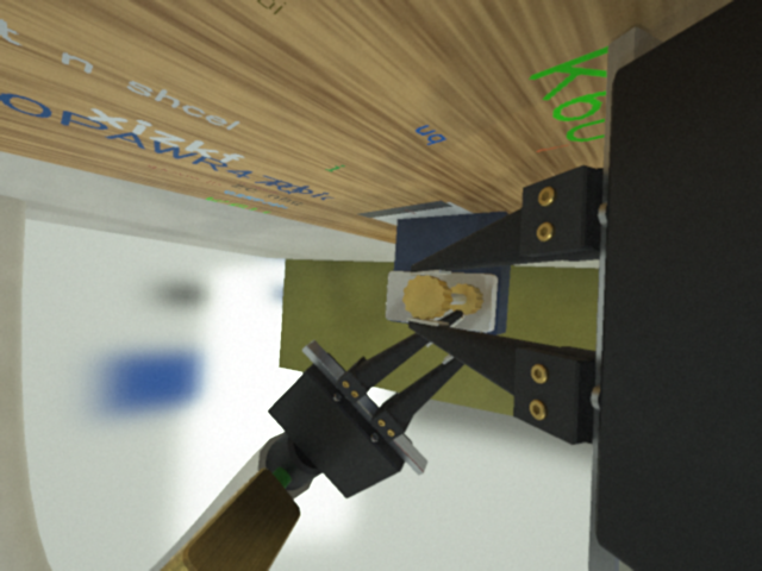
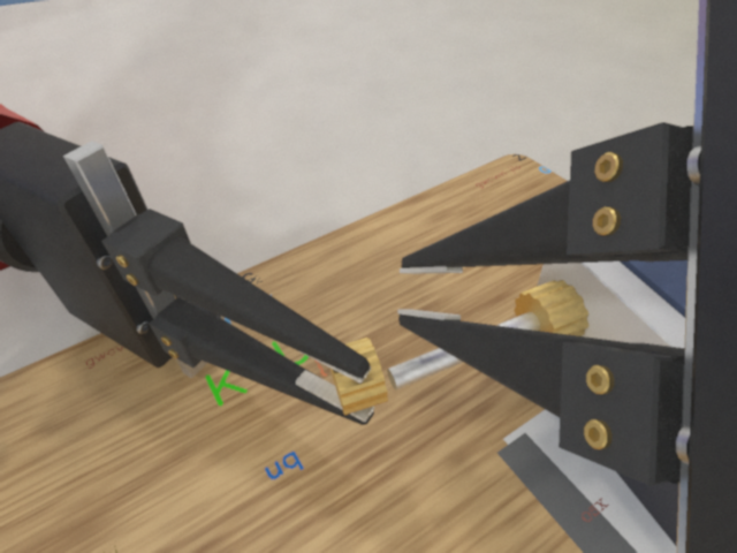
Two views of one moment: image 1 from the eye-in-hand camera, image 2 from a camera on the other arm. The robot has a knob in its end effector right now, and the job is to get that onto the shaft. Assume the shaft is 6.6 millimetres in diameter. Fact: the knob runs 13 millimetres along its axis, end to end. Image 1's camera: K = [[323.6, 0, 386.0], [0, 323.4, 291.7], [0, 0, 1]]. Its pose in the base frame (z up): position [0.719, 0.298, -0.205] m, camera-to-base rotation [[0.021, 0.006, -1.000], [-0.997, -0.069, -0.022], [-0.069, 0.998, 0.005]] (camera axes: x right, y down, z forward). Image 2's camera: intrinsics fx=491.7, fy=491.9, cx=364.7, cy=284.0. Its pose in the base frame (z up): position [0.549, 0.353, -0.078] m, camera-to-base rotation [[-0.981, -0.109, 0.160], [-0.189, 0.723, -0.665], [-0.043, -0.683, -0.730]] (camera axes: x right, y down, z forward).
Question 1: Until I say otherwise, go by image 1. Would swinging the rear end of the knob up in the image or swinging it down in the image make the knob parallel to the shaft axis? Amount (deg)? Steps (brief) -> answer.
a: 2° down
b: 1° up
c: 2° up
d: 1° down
Leading end at (432, 298)
10 mm back along its center line: (425, 297)
If it were straight, that would be at (423, 297)
The difference has a component of 0.6 px up in the image
At about 2.23 px/mm, that's 0.6 / 2.23 = 0.3 mm
Its rear end leans asin(0.3 / 10) = 2° that way, so its leading end points down in the image
Final answer: a
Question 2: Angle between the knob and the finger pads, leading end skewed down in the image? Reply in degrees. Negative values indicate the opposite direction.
2
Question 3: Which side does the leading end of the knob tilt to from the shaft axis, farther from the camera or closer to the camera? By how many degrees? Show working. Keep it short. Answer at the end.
If it were straight, the knob would be seen about 25° from end-on
It's seen about 19° from end-on
Its rear end leans 25 - 19 = 6° closer to the camera, so its leading end points farther from the camera
Final answer: farther, 6°
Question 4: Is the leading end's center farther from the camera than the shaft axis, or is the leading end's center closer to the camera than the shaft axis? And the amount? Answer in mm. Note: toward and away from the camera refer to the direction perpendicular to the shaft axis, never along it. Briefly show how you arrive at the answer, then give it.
Image 1: leading end at (432, 298), shaft at (425, 297)
Image 2: leading end at (377, 369), shaft at (391, 379)
Let g be the gap along the axis, d the offset away from image 1's camera, and s the offset downward in image 1
s ≈ 0.1 mm
In image 1 it looks -3.5 mm out along the axis: 0.44 g + 0.9 d = -3.5
In image 2 it looks 3.0 mm out along the axis: 0.97 g - 0.12 d - 0.2 s = 3.0
Solving: g = 2.5 mm, d = -5.1 mm
Final answer: closer, 5.1 mm
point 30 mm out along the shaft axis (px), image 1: (392, 296)
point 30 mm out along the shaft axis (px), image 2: (295, 418)
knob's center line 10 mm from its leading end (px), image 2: (345, 379)
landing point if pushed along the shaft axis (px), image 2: (384, 366)
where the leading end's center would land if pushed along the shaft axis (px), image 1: (434, 298)
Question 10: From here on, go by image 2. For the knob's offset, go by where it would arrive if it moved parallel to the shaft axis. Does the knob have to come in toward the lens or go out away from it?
in
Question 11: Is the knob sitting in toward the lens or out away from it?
out
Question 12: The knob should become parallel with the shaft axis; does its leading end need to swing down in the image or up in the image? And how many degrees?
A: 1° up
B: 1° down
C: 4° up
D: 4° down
C
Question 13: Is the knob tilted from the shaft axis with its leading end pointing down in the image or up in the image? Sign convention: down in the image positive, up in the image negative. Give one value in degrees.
4
